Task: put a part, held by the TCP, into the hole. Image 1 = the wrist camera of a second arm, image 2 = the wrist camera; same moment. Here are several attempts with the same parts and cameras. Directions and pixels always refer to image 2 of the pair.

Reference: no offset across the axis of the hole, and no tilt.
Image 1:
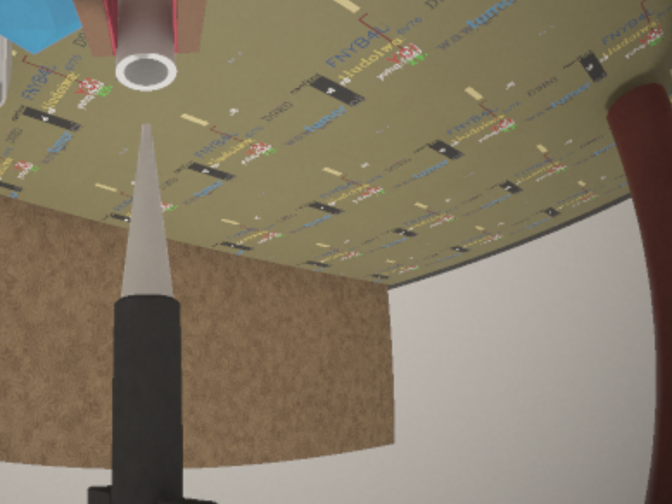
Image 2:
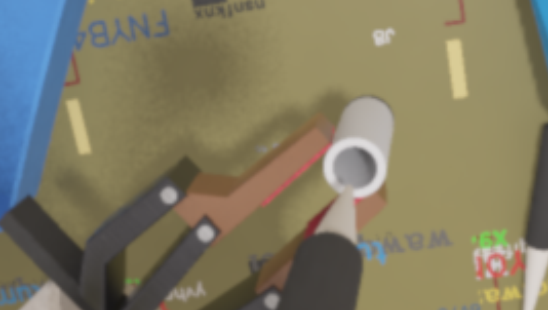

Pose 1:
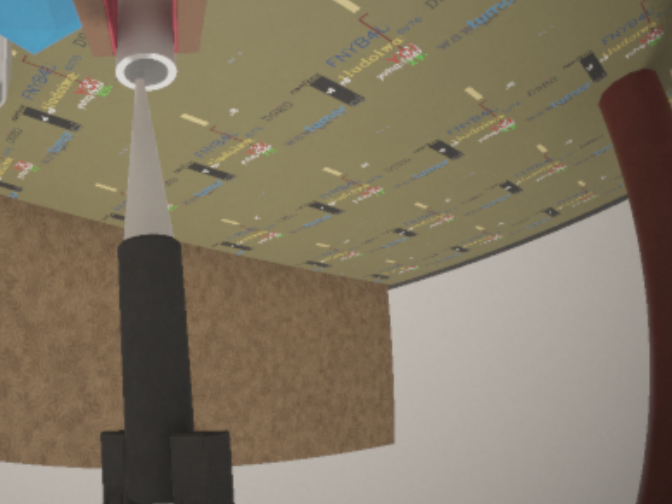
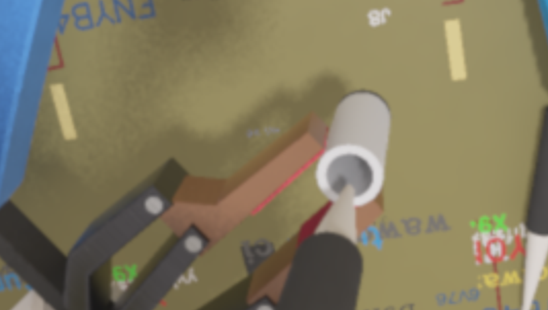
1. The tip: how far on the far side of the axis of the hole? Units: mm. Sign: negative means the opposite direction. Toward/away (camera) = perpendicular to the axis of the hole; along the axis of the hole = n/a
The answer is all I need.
2.1
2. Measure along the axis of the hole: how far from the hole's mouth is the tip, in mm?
3.7 mm

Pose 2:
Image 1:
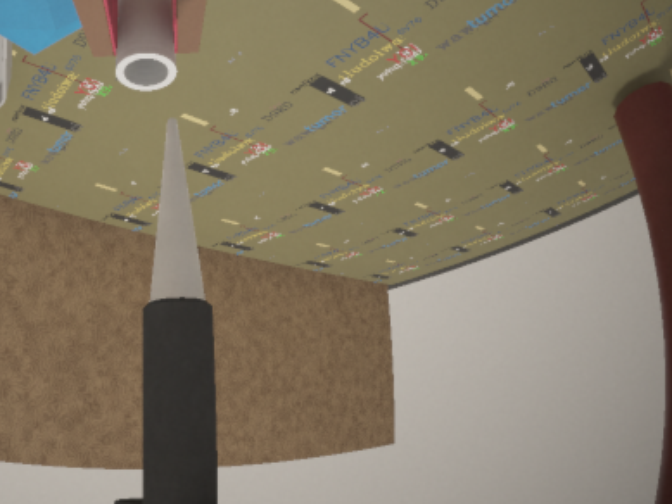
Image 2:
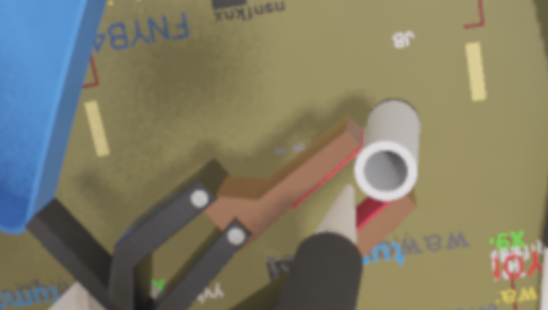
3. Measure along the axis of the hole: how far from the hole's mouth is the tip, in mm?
19.6 mm

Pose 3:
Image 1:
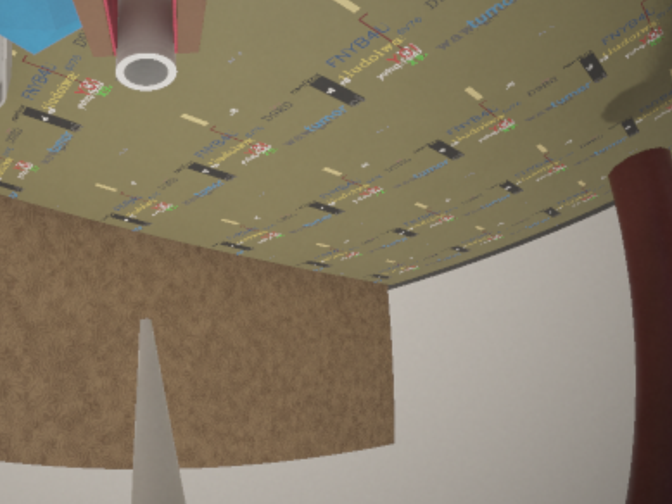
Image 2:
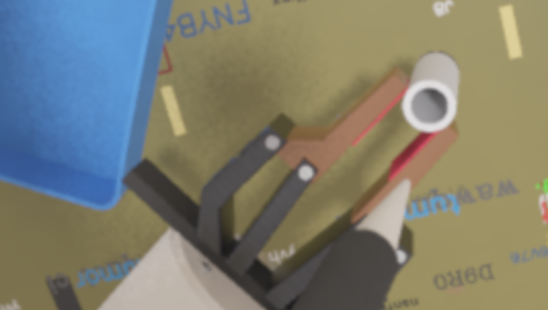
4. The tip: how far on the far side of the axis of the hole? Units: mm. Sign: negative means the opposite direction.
3.1
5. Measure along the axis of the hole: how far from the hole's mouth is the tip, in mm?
68.2 mm

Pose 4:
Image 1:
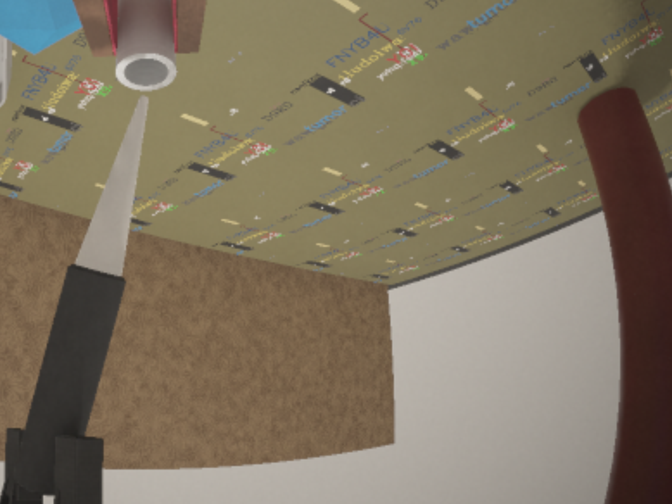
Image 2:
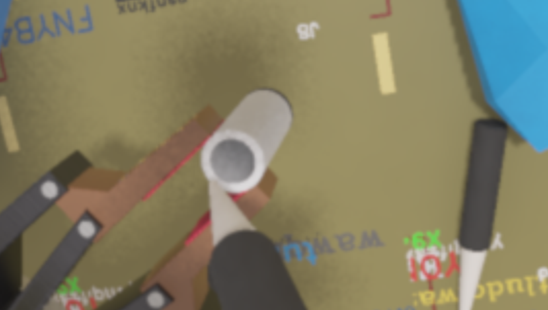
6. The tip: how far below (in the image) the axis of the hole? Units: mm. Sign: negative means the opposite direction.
2.7
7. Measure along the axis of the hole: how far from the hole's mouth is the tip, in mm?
11.2 mm

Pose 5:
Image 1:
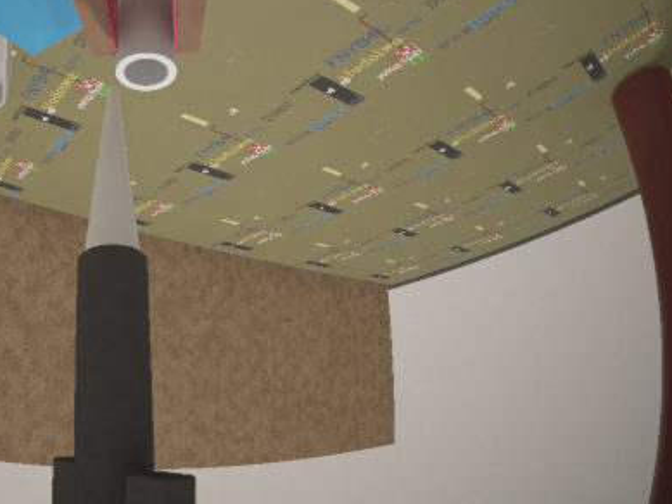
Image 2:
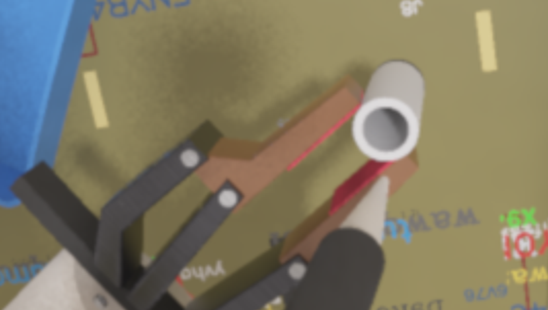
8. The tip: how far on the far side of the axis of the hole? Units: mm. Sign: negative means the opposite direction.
10.3
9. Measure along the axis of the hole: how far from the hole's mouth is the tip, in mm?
10.2 mm
